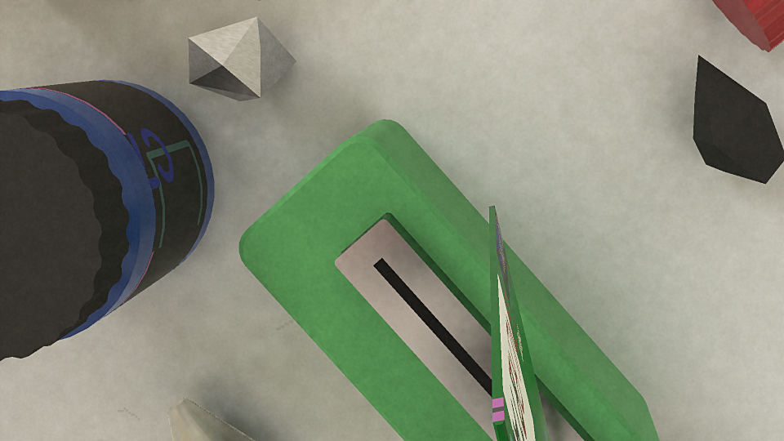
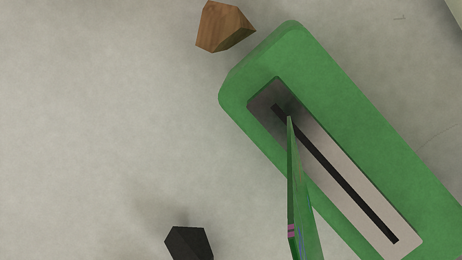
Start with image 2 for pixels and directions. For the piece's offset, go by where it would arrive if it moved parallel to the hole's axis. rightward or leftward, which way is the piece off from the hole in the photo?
leftward
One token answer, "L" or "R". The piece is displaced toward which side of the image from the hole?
L
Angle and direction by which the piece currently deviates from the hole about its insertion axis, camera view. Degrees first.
28.0° clockwise
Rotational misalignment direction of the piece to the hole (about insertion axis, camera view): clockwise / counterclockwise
clockwise
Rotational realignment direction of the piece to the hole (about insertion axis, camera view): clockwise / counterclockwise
counterclockwise
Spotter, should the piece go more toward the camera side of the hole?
Yes
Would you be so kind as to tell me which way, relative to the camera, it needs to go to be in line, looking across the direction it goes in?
Toward the camera
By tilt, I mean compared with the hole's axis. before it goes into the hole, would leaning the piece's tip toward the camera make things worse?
no
